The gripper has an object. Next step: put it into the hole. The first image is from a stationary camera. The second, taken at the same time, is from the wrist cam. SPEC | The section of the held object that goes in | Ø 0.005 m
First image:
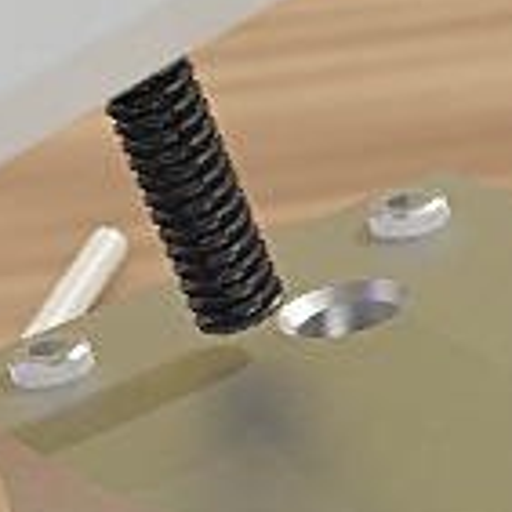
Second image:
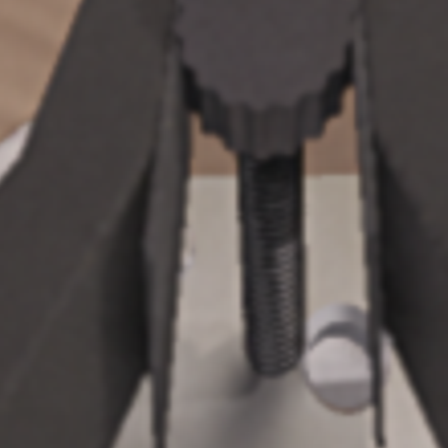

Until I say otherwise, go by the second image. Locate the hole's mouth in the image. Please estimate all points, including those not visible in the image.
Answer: (345, 357)
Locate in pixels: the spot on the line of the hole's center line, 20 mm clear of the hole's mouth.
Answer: (389, 188)
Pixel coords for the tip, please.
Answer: (275, 341)
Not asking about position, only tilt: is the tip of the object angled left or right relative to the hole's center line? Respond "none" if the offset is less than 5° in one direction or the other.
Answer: right
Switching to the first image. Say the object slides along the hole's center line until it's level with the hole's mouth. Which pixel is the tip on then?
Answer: (249, 346)
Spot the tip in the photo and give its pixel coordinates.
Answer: (241, 312)
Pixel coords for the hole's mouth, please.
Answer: (344, 308)
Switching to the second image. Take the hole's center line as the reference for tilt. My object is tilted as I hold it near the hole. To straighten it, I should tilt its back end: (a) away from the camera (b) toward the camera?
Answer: a
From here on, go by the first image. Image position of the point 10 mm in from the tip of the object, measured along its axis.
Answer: (171, 142)
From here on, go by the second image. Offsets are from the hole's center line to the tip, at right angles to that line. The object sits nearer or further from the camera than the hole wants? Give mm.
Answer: Nearer, 1.8 mm.
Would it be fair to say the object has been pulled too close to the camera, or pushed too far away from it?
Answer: pulled
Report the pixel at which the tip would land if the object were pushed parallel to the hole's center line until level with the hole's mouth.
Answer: (271, 356)
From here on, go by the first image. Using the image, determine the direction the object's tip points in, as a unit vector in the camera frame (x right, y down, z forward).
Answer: [0.33, 0.84, 0.43]
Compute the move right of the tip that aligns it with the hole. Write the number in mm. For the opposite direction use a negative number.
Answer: 5.2
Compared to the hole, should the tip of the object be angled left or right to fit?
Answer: Left.
